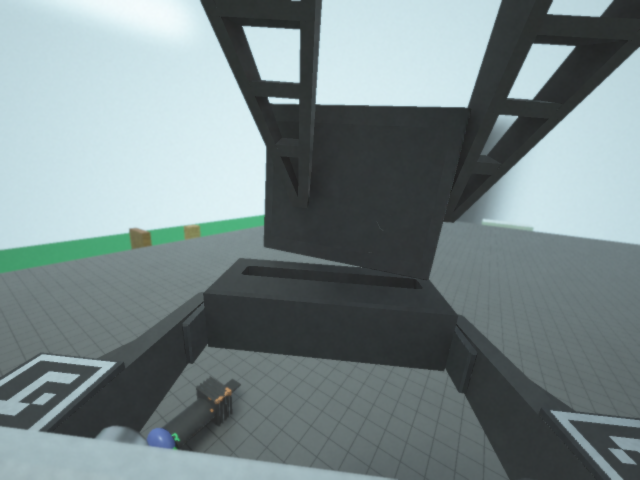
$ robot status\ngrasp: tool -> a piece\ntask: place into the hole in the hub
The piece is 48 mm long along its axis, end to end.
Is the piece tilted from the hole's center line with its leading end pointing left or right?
left
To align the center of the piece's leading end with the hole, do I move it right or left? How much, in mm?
left, 3 mm
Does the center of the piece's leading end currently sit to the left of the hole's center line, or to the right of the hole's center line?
right
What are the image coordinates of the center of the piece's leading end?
[340, 259]
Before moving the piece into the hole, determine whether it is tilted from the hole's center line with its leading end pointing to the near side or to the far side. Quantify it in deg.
0.0 degrees
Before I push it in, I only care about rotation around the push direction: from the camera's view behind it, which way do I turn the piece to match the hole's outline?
Counterclockwise
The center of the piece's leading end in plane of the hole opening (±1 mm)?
no
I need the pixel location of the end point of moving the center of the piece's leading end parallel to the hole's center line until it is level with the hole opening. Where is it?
[339, 270]
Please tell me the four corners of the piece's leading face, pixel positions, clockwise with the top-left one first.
[262, 247], [271, 242], [427, 273], [429, 281]
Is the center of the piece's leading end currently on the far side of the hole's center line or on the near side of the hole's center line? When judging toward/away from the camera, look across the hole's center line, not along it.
far side
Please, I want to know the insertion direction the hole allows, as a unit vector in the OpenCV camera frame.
[-0.05, 0.95, 0.30]
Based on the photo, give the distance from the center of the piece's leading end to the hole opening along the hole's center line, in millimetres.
4 mm
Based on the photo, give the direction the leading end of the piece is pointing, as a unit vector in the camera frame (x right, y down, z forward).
[-0.09, 0.95, 0.31]
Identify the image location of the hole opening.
[330, 276]
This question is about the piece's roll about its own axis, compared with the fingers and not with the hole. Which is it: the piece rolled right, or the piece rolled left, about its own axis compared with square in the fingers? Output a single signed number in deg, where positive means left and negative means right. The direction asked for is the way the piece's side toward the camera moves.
14.0
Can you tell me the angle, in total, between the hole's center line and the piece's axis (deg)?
2.2 degrees
